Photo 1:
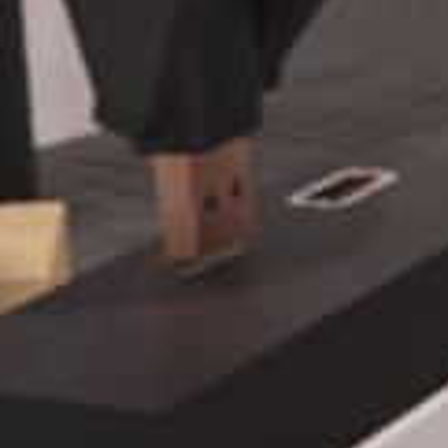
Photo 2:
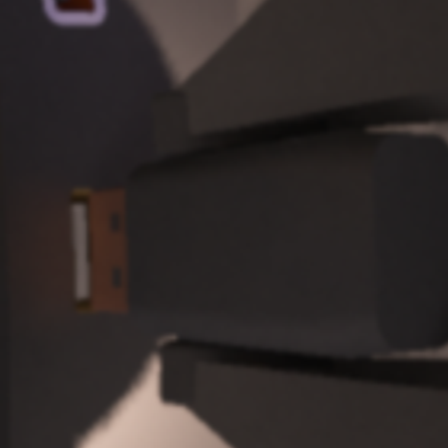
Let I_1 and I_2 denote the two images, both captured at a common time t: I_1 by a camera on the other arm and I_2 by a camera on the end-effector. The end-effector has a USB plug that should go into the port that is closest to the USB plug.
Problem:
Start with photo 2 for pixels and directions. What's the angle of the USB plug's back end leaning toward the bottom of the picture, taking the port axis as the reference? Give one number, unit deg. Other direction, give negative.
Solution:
0
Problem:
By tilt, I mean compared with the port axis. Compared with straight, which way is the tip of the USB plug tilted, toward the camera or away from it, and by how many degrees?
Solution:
Away from the camera, 4°
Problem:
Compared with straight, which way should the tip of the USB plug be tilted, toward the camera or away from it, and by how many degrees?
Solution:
Toward the camera, 4°
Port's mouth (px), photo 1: (204, 259)
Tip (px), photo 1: (212, 246)
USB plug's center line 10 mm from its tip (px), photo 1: (200, 157)
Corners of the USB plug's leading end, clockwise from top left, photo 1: (165, 260), (224, 231), (258, 232), (200, 262)
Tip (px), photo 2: (108, 250)
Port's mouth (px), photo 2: (92, 251)
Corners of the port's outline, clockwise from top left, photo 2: (70, 191), (108, 190), (113, 310), (74, 312)
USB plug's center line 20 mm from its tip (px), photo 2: (214, 247)
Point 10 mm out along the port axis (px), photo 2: (145, 249)
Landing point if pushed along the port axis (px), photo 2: (100, 250)
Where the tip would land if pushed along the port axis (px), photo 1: (213, 260)
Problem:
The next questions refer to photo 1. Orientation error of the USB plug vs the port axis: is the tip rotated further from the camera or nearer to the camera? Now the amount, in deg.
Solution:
Nearer, 2°
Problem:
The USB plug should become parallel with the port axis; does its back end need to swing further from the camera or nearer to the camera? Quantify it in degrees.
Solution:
Nearer, 2°
